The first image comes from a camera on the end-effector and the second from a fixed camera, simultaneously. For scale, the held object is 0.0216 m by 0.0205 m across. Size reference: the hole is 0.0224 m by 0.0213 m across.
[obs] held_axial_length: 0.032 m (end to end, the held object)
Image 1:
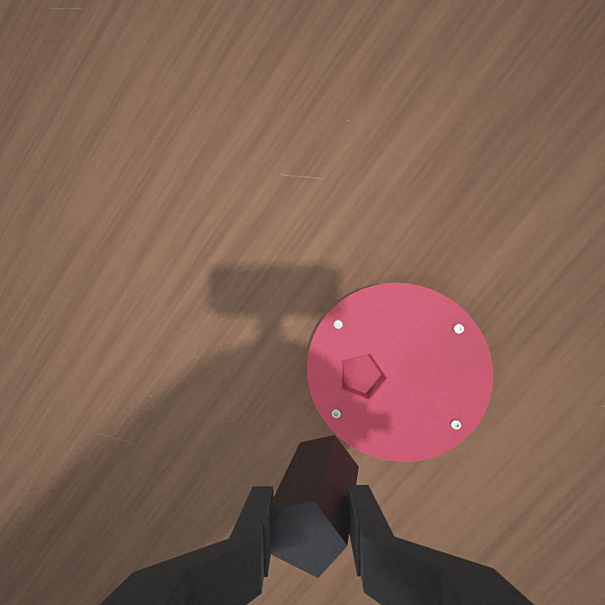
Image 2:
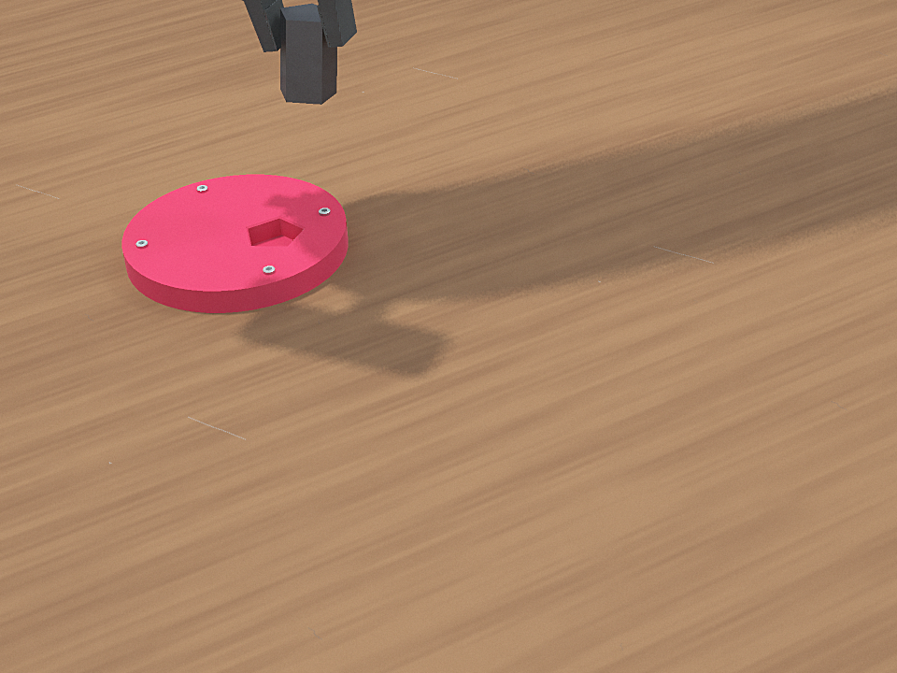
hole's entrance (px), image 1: (361, 376)
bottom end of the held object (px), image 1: (326, 462)
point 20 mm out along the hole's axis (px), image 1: (360, 387)
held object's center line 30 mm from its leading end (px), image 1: (304, 532)
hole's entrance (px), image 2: (273, 232)
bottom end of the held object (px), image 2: (307, 94)
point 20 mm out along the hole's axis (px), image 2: (267, 187)
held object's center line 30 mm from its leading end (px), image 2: (307, 17)
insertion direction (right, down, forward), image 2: [0.05, 0.82, 0.57]
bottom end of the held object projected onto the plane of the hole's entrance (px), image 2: (320, 213)
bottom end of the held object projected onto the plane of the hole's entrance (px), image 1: (339, 412)
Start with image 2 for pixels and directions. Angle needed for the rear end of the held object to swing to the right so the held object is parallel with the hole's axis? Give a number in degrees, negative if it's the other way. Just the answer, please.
-6
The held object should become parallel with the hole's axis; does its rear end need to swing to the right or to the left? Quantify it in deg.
left, 6°
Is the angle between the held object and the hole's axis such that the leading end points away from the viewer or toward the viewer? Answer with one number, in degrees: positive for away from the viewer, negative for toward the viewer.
-4
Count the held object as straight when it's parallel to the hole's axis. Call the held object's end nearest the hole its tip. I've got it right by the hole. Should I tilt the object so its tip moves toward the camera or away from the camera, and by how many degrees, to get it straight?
Tip away from the camera, 4°
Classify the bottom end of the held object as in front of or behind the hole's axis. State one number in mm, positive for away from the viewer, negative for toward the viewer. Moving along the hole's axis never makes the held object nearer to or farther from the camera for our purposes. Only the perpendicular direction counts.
10.3
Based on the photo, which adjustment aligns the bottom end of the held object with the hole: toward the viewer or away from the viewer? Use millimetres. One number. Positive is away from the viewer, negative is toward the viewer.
-10.3
